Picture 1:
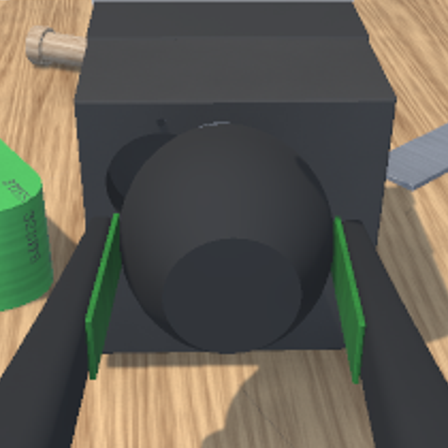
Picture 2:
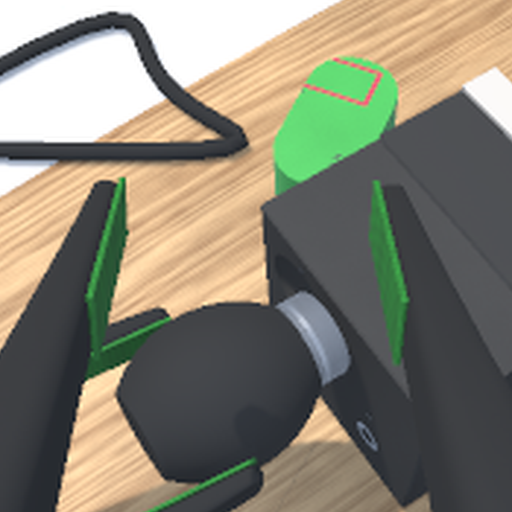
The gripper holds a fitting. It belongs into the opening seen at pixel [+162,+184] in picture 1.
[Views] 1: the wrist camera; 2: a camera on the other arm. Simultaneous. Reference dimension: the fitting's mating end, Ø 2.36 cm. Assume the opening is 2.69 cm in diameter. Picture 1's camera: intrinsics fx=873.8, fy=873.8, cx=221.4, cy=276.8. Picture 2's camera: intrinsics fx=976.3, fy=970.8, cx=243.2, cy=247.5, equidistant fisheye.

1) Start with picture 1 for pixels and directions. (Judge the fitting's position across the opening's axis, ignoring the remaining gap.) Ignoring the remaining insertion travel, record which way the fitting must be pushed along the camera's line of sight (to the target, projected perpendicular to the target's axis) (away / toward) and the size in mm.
Away, 5.2 mm
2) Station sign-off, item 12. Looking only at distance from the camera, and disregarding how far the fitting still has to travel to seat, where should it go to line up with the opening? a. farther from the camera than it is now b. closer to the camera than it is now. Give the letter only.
a
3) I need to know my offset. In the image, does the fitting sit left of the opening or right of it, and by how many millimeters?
Right of it, 13.5 mm
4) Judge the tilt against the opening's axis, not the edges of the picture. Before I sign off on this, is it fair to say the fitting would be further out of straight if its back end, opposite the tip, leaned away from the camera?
No
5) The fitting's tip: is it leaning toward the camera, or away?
away
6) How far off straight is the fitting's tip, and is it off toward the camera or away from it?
3°, away from the camera
